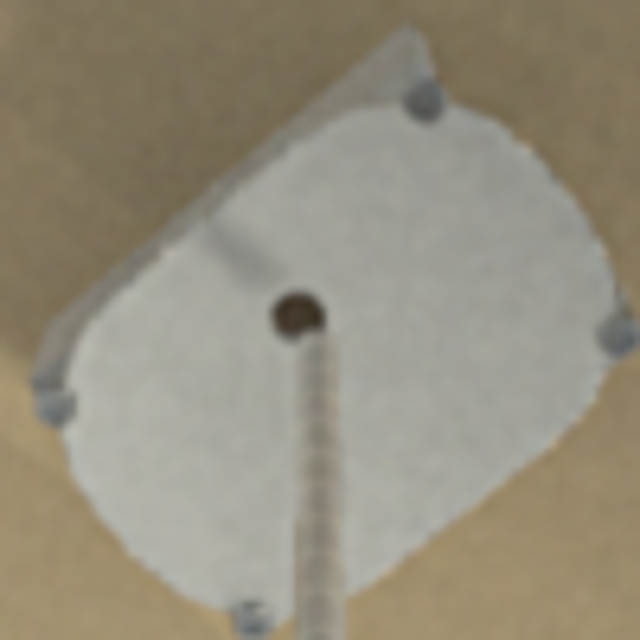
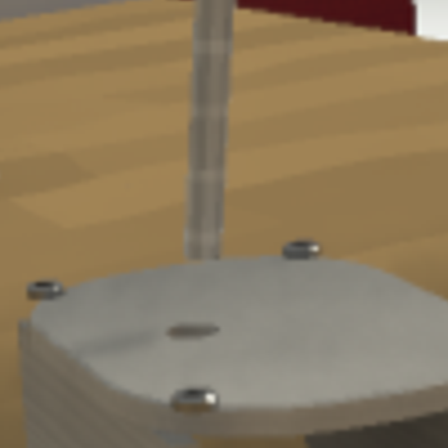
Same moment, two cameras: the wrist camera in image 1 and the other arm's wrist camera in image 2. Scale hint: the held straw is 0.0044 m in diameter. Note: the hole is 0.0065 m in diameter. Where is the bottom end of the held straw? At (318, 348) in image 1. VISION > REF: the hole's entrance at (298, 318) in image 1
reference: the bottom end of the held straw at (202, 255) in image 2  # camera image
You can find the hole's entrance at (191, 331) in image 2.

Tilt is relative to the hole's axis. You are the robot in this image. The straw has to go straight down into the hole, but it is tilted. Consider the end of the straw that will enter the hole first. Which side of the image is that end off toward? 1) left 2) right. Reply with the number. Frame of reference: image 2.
1

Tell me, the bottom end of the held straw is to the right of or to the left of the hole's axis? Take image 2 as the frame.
Right

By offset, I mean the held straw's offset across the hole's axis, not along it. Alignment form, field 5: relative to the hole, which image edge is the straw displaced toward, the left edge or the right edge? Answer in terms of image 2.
Right edge

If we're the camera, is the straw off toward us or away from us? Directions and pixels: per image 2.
away from us

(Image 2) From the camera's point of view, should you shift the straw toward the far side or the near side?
The near side
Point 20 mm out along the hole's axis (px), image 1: (296, 368)
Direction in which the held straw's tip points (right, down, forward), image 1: [0.02, -0.45, 0.89]
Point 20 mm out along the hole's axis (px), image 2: (182, 165)
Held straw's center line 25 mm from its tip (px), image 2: (212, 44)
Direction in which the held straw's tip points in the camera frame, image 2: [0.03, 0.93, 0.37]
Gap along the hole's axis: 8.7 mm
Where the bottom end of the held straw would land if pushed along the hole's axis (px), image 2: (206, 326)
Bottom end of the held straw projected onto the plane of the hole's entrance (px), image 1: (318, 326)

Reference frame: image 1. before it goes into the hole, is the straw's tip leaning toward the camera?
yes

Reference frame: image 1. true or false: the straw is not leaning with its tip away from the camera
true
